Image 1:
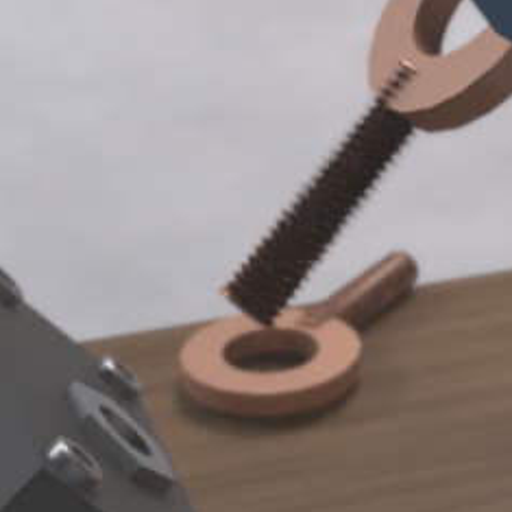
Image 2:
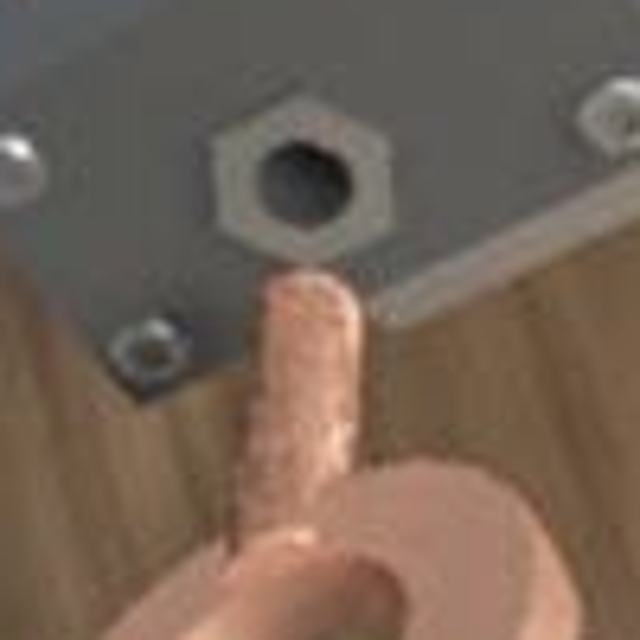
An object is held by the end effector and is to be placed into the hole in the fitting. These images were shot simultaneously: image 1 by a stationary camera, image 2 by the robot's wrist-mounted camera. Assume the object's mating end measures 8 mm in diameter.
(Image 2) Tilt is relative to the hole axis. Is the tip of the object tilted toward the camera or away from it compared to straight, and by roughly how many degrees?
Away from the camera, 7°
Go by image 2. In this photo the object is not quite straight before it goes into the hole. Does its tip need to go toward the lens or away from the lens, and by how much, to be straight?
Toward the lens, 7°
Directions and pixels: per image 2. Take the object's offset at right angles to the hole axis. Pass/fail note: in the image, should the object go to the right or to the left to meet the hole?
To the left
